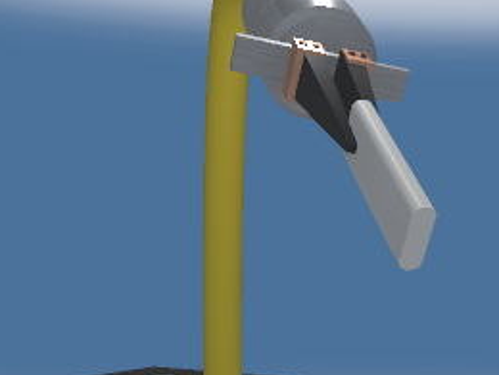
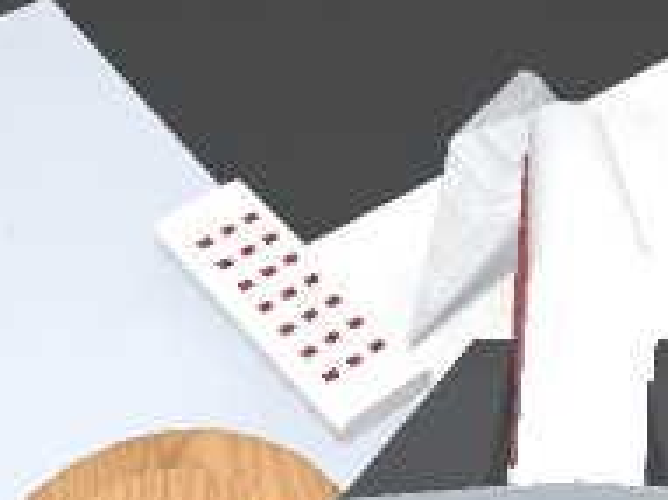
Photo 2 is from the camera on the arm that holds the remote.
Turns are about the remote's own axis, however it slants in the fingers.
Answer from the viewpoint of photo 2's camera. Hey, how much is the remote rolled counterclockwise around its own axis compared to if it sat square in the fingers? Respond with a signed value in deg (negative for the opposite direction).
-4.4

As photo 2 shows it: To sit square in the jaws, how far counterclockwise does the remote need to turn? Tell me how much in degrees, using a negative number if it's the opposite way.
4.4

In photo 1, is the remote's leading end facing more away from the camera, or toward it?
Toward

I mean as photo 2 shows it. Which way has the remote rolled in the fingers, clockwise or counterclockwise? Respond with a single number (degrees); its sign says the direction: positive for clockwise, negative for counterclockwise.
4.4
